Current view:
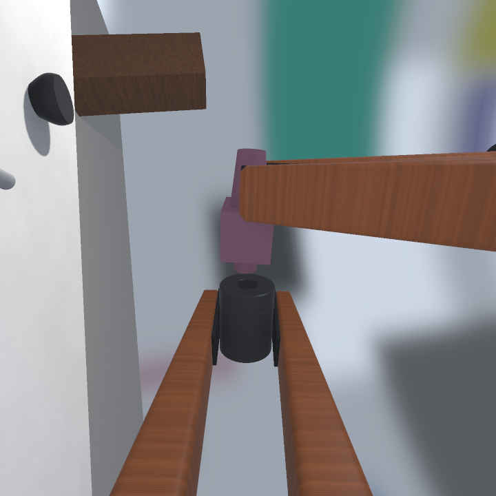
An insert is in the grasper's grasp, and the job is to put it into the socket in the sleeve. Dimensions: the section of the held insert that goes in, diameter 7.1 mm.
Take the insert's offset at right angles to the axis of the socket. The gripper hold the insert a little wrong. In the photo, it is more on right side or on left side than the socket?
Left side

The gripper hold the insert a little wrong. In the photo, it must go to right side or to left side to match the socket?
Right side

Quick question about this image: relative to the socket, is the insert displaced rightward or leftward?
It's displaced leftward.

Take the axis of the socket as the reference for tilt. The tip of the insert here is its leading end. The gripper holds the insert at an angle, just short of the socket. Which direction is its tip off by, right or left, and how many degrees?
Left, 2 degrees

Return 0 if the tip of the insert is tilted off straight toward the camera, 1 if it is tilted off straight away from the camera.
1

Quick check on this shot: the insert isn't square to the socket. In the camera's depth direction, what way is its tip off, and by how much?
Away from the camera, 7°

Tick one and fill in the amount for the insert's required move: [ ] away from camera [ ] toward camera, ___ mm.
Away from camera, 5 mm
